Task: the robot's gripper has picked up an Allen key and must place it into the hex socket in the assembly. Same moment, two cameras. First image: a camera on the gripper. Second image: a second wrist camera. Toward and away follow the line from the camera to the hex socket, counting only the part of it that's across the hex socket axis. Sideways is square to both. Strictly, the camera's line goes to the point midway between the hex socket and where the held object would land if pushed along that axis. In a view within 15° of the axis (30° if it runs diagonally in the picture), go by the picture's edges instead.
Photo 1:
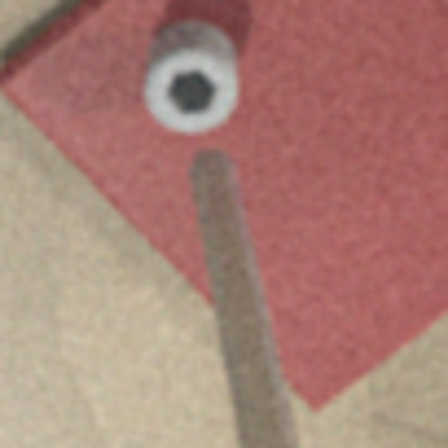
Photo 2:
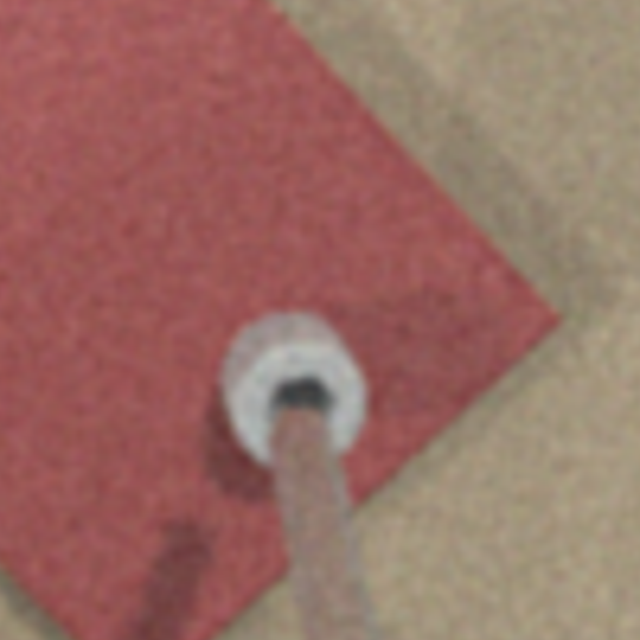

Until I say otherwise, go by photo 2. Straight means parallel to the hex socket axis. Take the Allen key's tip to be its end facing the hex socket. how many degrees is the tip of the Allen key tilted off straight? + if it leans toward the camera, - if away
+2°
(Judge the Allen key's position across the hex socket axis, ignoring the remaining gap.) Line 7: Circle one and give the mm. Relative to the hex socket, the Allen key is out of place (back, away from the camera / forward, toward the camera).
Forward, toward the camera, 2 mm
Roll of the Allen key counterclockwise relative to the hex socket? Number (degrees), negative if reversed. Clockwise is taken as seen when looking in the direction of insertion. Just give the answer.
-6
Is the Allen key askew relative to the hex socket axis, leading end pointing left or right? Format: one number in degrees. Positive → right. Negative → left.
5
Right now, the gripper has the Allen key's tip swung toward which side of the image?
Right
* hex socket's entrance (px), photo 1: [191, 92]
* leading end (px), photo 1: [211, 166]
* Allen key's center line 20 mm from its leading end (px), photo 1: [239, 300]
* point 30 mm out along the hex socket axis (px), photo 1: [195, 311]
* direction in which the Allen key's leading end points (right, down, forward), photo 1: [-0.12, -0.20, 0.97]
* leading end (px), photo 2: [299, 435]
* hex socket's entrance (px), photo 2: [301, 408]
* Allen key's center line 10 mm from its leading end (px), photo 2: [319, 527]
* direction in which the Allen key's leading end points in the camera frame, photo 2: [-0.12, -0.20, 0.97]
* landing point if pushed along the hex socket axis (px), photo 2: [274, 378]
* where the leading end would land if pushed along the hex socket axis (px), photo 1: [209, 113]
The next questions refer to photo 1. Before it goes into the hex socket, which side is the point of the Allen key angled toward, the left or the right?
It's angled toward the left.
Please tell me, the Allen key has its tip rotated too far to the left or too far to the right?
Too far to the left.
